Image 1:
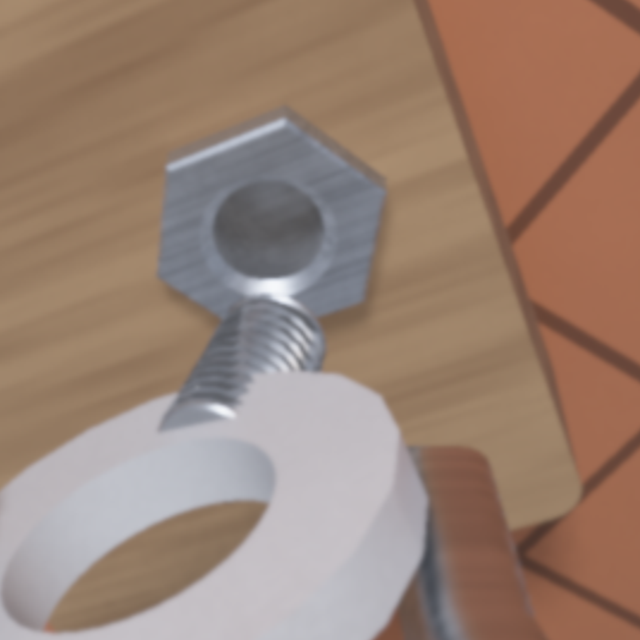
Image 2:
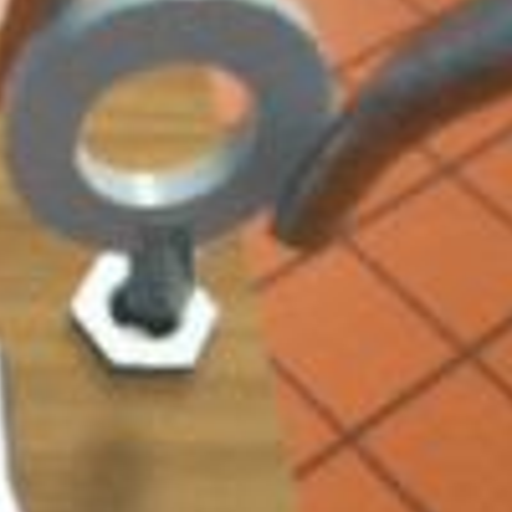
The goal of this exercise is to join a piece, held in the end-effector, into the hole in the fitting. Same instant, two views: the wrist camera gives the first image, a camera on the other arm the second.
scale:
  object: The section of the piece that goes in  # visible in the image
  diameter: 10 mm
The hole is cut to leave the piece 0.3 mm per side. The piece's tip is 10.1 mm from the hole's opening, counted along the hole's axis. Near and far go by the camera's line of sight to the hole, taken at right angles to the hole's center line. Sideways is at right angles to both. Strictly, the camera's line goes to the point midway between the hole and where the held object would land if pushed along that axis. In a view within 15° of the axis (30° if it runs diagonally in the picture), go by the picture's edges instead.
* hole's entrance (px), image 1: (268, 238)
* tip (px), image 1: (275, 338)
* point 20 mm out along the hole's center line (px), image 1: (260, 360)
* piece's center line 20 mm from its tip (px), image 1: (202, 470)
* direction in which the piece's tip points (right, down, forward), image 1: [0.33, -0.60, 0.73]
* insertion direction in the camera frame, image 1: [0.08, -0.65, 0.76]
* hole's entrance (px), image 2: (145, 308)
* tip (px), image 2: (160, 293)
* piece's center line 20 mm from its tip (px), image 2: (161, 189)
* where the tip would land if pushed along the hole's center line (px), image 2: (143, 332)
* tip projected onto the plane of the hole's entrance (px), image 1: (278, 279)
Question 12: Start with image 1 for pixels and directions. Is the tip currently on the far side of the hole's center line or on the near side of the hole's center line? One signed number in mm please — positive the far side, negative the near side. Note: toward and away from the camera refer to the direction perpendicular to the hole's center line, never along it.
4.4
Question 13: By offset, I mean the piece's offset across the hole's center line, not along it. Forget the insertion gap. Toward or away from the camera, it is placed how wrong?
Too far away from the camera
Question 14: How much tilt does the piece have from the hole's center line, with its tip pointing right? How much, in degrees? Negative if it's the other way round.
15
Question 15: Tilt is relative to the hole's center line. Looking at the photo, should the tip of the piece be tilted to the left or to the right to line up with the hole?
To the left.
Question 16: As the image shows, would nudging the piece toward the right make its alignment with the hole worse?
Yes
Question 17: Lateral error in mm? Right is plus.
1.2 mm
